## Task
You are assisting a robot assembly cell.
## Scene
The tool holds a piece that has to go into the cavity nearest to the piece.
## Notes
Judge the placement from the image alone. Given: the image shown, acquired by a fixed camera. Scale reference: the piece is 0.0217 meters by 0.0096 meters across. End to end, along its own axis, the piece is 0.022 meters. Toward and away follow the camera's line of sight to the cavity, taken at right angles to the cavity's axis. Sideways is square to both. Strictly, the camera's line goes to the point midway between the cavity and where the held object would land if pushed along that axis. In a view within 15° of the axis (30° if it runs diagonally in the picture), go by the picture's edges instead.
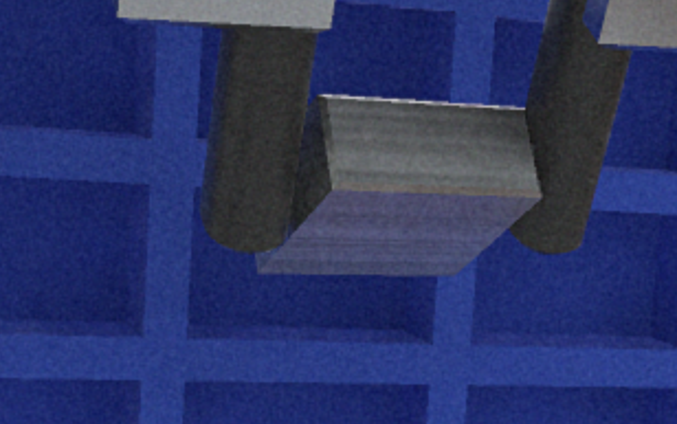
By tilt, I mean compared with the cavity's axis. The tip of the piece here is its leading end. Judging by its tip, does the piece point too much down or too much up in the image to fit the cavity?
down

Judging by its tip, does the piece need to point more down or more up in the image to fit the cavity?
up

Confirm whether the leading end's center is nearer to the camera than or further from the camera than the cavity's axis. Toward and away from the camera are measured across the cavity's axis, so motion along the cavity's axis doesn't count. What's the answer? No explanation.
nearer

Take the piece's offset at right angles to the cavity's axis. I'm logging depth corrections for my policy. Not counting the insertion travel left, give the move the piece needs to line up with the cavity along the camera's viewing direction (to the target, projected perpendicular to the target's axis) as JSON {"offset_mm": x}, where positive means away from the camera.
{"offset_mm": 6}

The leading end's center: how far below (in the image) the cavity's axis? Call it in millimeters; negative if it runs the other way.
-5

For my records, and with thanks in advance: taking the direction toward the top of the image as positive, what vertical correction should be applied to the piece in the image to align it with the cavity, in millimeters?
-5 mm

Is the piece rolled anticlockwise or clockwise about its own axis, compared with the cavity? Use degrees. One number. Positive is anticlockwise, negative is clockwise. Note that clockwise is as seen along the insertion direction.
2
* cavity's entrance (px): (317, 268)
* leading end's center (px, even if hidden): (350, 233)
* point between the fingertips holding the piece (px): (395, 230)
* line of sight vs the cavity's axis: 17°
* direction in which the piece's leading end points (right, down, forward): [-0.49, 0.31, 0.82]
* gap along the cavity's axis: 24 mm
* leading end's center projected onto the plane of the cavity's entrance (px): (290, 210)
